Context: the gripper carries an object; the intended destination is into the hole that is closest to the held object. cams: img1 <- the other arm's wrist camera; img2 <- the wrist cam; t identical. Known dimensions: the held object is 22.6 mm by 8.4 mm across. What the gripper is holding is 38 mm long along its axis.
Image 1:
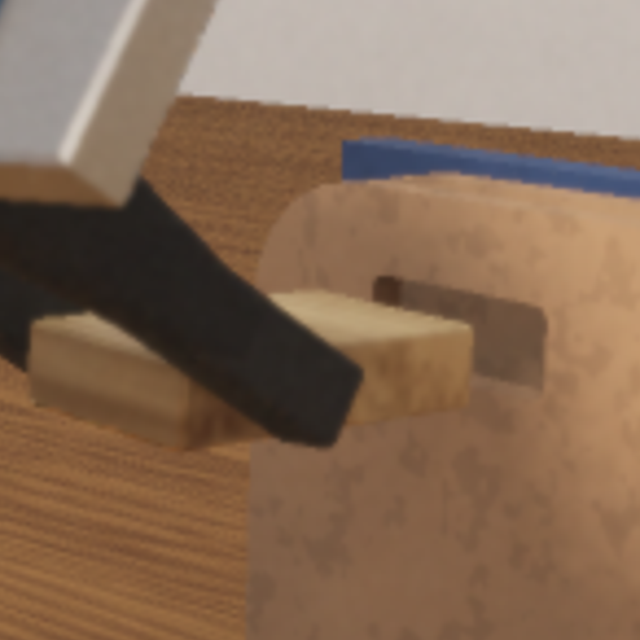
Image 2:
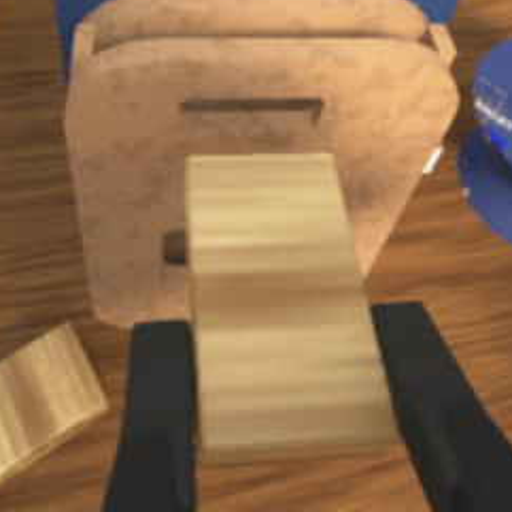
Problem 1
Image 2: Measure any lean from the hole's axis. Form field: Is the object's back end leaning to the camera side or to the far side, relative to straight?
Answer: The back end leans 2° to the camera side.

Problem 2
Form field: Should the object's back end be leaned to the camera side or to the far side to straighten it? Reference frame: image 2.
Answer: The back end should be leaned 2° to the far side.

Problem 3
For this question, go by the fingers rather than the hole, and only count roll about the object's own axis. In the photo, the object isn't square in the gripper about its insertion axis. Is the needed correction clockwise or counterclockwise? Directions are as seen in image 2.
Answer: Counterclockwise

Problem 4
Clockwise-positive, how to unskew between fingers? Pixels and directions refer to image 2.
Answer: -5°

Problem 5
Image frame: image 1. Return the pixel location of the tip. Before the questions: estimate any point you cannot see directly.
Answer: [390, 346]

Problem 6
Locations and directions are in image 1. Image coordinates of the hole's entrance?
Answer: [455, 335]

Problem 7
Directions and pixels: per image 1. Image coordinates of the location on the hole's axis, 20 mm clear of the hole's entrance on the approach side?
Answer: [315, 359]

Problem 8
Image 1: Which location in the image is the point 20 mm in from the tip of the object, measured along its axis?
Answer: [243, 365]

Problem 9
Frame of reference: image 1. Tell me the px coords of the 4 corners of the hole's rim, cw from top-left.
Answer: [372, 272], [548, 307], [543, 403], [369, 362]

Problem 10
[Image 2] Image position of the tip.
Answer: [257, 167]

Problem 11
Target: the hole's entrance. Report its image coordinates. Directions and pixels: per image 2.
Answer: [250, 116]

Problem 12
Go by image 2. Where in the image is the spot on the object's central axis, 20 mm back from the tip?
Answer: [275, 297]

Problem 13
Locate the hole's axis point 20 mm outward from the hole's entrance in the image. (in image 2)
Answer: [265, 230]

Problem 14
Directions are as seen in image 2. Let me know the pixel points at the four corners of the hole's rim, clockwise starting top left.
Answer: [179, 99], [326, 97], [315, 132], [177, 134]

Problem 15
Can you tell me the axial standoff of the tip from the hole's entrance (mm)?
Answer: 9.6 mm

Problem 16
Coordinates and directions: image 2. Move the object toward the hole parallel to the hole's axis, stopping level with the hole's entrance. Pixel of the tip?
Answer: [250, 116]

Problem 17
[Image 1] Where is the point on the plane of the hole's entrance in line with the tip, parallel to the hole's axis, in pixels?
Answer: [455, 335]
